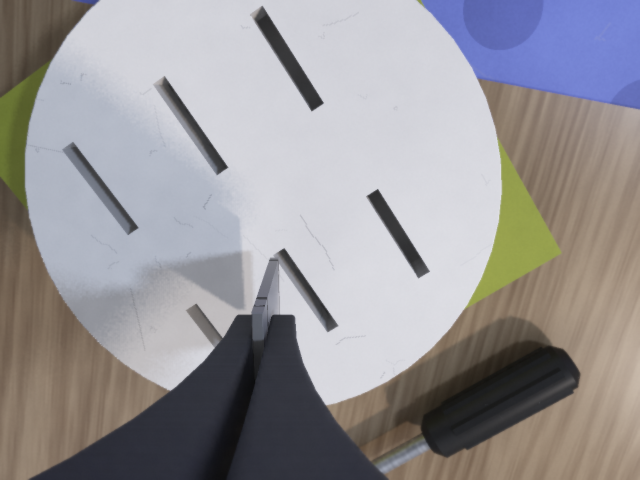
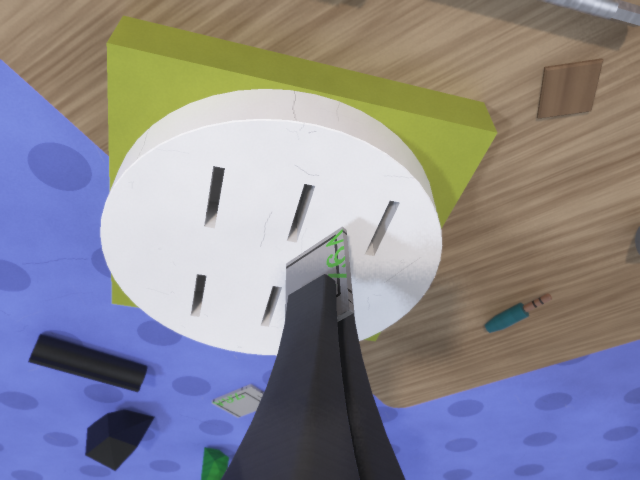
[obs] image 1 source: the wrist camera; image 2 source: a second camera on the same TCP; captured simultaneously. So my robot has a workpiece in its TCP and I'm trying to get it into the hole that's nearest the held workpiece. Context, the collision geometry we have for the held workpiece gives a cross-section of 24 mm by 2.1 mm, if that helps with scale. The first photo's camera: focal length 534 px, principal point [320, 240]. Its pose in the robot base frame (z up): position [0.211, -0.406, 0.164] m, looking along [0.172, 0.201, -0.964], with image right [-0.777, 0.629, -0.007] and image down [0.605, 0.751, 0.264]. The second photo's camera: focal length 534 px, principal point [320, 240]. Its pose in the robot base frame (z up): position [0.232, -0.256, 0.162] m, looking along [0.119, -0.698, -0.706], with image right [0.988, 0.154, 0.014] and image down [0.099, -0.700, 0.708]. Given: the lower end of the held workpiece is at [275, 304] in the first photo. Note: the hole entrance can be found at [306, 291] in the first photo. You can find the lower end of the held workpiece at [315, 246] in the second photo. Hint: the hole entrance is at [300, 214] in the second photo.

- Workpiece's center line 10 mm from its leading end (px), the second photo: [316, 270]
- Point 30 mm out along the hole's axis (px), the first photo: [301, 343]
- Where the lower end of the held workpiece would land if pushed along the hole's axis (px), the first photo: [278, 291]
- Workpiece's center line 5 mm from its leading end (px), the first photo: [273, 313]

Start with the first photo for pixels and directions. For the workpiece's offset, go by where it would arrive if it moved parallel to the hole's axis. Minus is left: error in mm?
-7.0 mm

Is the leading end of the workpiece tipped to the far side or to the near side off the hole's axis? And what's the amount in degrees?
Near side, 0.9 degrees

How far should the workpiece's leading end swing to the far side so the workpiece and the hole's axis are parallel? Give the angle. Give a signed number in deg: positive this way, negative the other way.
0.9
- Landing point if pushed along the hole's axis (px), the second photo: [315, 226]
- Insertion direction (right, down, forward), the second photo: [-0.01, -0.71, 0.71]
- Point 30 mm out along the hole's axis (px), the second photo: [299, 286]
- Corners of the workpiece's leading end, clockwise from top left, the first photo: [270, 257], [279, 257], [281, 349], [272, 349]

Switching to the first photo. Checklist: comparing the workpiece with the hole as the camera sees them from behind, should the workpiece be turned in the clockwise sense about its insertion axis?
No

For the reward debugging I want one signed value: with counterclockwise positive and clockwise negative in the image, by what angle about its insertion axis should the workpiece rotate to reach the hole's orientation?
33.1°
